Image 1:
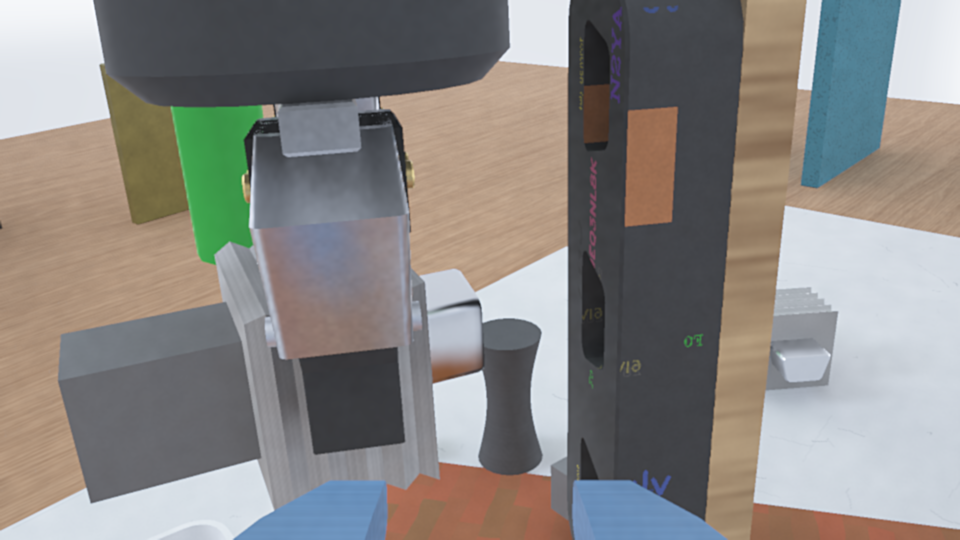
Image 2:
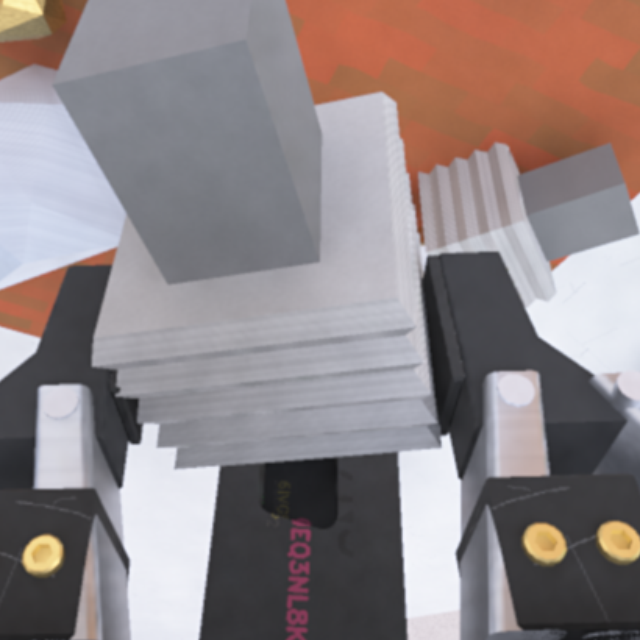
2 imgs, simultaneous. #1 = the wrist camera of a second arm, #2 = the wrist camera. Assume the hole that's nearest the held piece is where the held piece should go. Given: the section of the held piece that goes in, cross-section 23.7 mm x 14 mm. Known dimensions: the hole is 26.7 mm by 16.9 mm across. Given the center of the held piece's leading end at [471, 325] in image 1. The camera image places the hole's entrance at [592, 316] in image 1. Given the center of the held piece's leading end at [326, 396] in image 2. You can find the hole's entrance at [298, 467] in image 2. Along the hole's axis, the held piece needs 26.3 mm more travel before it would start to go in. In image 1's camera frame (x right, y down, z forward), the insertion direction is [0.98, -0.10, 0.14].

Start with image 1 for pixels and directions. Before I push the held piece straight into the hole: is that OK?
No. Swing the held piece's tail end 6.2 degrees toward the top of the picture and 12.3 degrees to the far side, pivoting on its tip. Shift the held piece 5.5 mm to the near side. Then push it straight in.
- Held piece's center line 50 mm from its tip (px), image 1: [242, 378]
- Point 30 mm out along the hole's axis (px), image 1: [458, 331]
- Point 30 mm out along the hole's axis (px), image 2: [297, 392]
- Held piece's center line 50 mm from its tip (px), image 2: [249, 204]
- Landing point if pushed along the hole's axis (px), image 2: [323, 462]
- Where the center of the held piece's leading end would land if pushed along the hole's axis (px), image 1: [585, 312]
